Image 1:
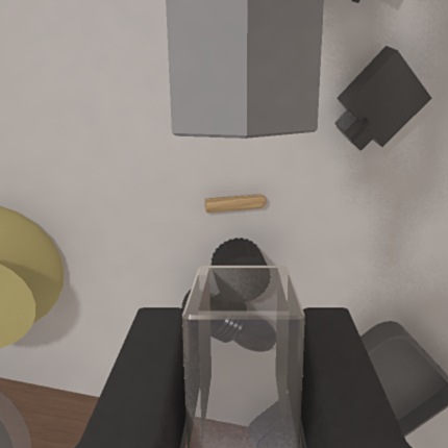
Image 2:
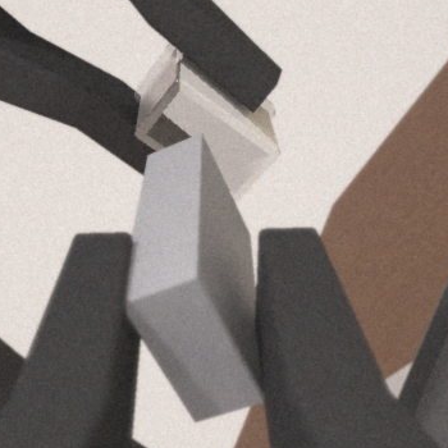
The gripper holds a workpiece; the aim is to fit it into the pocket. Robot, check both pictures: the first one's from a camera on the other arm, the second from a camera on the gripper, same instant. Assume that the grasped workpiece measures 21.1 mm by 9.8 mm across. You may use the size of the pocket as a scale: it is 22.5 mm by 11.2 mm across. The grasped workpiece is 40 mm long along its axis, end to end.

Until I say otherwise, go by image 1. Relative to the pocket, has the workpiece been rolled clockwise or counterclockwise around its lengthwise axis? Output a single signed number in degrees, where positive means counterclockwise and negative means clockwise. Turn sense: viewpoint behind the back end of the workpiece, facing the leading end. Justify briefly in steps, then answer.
Across its leading end, its midline runs from x=219, y=133 to x=286, y=134
Matched to the pocket, that would run from x=213, y=133 to x=290, y=134
So it's rolled about 28° clockwise
Final answer: -28
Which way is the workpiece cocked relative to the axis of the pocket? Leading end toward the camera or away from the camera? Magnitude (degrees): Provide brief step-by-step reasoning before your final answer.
Leading end at x=251, y=133
10 mm back along its center line: x=252, y=46
If it were straight, that would be at x=252, y=47
The difference has a component of 0.6 px toward the camera
At about 1.36 px/mm, that's 0.6 / 1.36 = 0.4 mm
Its back end leans asin(0.4 / 10) = 2° that way, so its leading end points away from the camera
Final answer: away, 2°
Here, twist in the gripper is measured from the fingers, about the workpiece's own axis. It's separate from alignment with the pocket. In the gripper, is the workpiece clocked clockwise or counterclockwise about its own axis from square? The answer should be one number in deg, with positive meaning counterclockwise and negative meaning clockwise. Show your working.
Across its leading end, its midline runs from x=219, y=133 to x=286, y=134
Square in the fingers, that would run from x=228, y=132 to x=277, y=135
So it's rolled about 23° counterclockwise
Final answer: 23
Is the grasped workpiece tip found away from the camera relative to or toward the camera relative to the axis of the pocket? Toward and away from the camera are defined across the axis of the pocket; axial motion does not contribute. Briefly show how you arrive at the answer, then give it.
Image 1: leading end at x=251, y=133, pocket at x=243, y=286
Image 2: leading end at x=201, y=195, pocket at x=208, y=144
Let g be the gap along the axis, d the offset away from image 1's camera, and s the offset to the right in image 1
s ≈ 1.1 mm
In image 1 it looks 19.4 mm out along the axis: 0.96 g + 0.27 d = 19.4
In image 2 it looks -2.0 mm across the axis (right is positive): 0.74 d - 0.67 s = -2.0
Solving: g = 20.7 mm, d = -1.7 mm
Final answer: toward
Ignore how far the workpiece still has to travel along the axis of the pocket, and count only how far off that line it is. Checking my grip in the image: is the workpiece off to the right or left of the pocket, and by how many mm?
Right, 1.1 mm
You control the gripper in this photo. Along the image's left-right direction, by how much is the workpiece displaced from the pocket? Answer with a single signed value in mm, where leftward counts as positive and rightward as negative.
-1.1 mm
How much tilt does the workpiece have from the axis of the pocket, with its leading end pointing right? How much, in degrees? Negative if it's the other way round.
0
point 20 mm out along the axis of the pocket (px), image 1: x=243, y=139
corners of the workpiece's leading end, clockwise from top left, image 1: x=171, y=136, x=255, y=130, x=317, y=132, x=246, y=138
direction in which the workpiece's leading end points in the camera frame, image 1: [-0.01, 0.93, 0.36]
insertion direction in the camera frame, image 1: [0.00, 0.95, 0.32]
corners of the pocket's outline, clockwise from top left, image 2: x=179, y=90, x=270, y=154, x=234, y=194, x=145, y=134
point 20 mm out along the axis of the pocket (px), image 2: x=212, y=194
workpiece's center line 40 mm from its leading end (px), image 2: x=195, y=354
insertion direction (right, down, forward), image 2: [-0.01, -0.54, 0.84]
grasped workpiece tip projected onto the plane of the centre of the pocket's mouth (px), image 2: x=198, y=143
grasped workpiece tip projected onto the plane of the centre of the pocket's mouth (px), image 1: x=251, y=289
